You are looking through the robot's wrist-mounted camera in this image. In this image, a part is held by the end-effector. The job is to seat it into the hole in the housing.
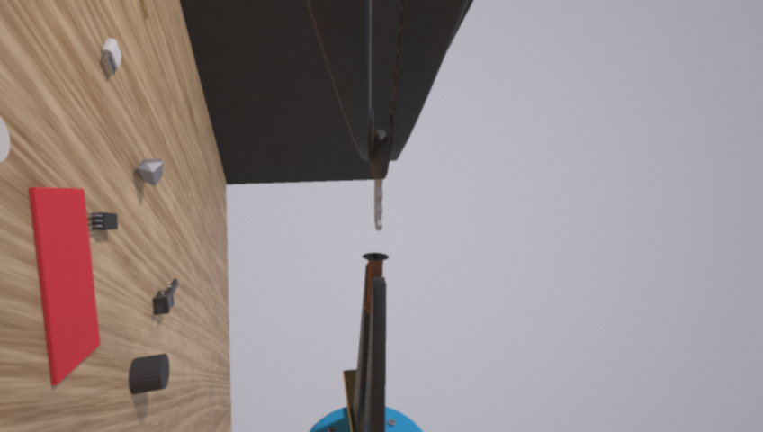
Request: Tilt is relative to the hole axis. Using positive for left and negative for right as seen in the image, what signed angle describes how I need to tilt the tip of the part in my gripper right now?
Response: 2°
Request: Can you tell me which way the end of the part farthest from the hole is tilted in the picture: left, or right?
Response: Left
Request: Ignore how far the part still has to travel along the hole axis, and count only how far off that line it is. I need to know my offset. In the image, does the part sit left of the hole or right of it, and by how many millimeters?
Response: Right of it, 1.1 mm
